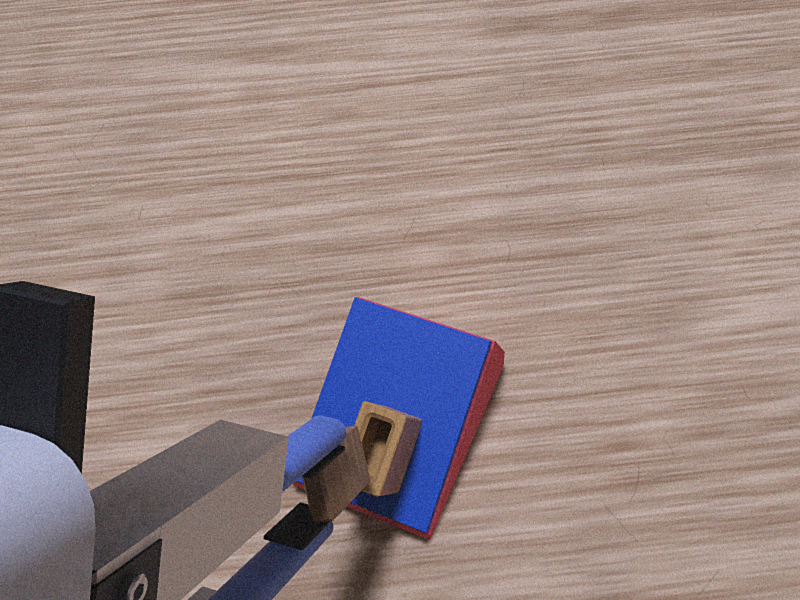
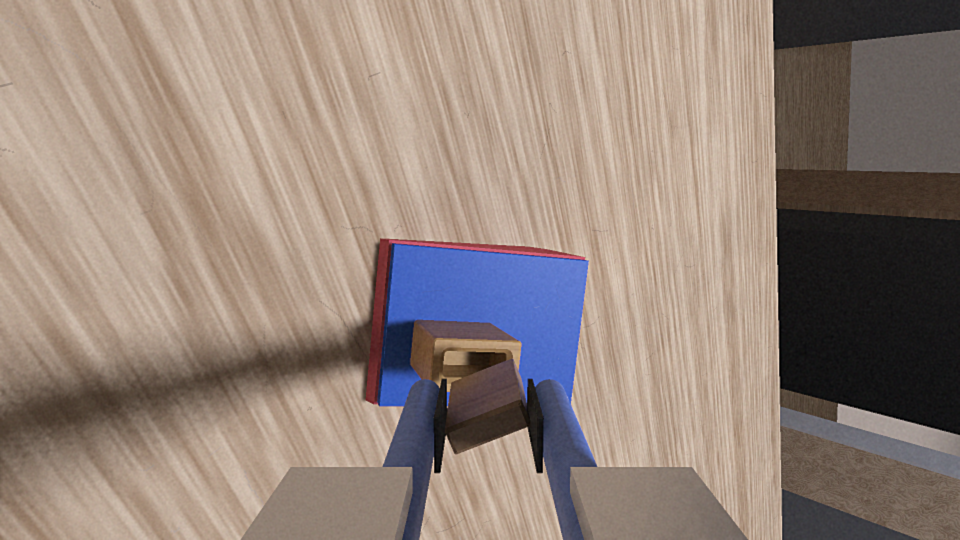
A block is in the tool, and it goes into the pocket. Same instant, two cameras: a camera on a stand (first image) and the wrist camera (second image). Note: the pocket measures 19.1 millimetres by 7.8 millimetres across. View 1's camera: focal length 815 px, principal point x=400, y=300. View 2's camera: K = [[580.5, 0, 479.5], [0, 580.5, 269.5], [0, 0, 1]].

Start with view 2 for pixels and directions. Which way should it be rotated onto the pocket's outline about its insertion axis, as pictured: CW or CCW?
CW

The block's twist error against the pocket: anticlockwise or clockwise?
The twist error is anticlockwise.

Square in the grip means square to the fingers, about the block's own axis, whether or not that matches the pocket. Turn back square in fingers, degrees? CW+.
+22°

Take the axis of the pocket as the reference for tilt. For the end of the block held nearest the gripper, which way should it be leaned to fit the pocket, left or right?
right

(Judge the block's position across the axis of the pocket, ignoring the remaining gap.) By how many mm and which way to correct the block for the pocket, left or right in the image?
1.9 mm right
